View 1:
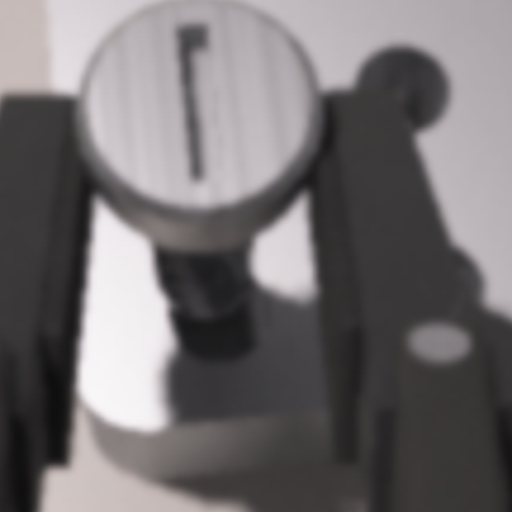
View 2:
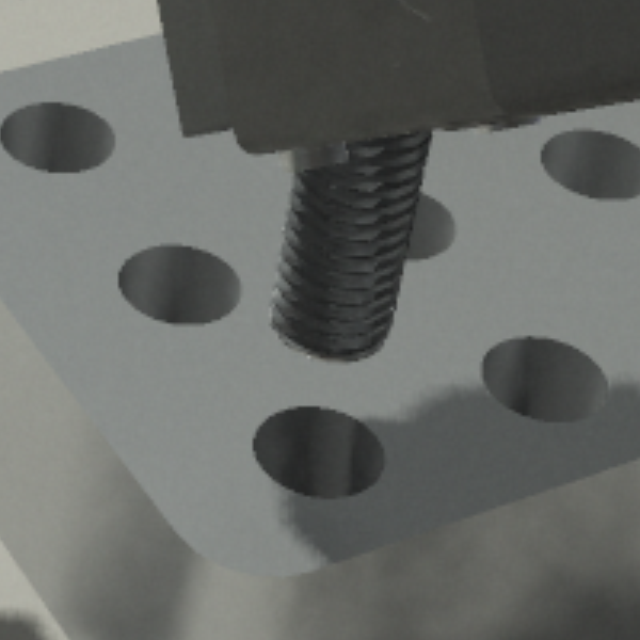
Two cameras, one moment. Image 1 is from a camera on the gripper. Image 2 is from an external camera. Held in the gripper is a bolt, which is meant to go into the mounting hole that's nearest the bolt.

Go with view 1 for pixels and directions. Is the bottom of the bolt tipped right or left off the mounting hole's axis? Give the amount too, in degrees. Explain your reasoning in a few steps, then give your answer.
Bottom at x=203, y=271
50 mm back along its center line: x=199, y=111
If it were straight, that would be at x=201, y=108
The difference has a component of 1.4 px left
At about 10.75 px/mm, that's 1.4 / 10.75 = 0.1 mm
Its rear end leans asin(0.1 / 50) = 0° that way
Answer: 0°
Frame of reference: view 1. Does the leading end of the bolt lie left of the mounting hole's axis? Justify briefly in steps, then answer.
Bottom at x=203, y=271, mounting hole at x=218, y=311
Gap along the axis ≈ 17.5 mm
Pushed straight in, it lands at x=204, y=312
Its miss has a component of 14.7 px left
Scale that way ≈ 7.88 px/mm
Offset = 14.7 / 7.88 = 1.9 mm
Answer: Yes
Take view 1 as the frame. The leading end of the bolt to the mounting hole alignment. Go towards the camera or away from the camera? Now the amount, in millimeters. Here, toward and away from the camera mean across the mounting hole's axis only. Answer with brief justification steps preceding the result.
View 1: bottom at x=203, y=271, mounting hole at x=218, y=311
View 2: bottom at x=328, y=324, mounting hole at x=319, y=451
Let g be the gap along the axis, d the offset away from view 1's camera, and s the offset to the right in view 1
s ≈ -1.9 mm
In view 1 it looks 4.7 mm out along the axis: 0.28 g + 0.96 d + 0.01 s = 4.7
In view 2 it looks 12.0 mm out along the axis: 0.74 g + 0.56 d + 0.38 s = 12.0
Solving: g = 17.3 mm, d = -0.1 mm
Answer: Away, 0.1 mm
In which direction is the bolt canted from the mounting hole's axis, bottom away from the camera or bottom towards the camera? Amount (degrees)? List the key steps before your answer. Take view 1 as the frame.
If it were straight, the bolt would be seen about 17° from end-on
It's seen about 17° from end-on
Its rear end leans 17 - 17 = 0°
Answer: 0°
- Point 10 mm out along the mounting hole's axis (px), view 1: x=219, y=288
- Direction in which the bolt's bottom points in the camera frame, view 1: [-0.02, 0.45, 0.89]
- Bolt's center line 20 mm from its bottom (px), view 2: x=361, y=160
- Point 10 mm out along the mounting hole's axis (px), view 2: x=333, y=377
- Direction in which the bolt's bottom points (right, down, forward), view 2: [-0.07, 0.76, 0.64]
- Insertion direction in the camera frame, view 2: [-0.07, 0.77, 0.64]
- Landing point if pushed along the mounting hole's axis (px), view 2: x=303, y=456
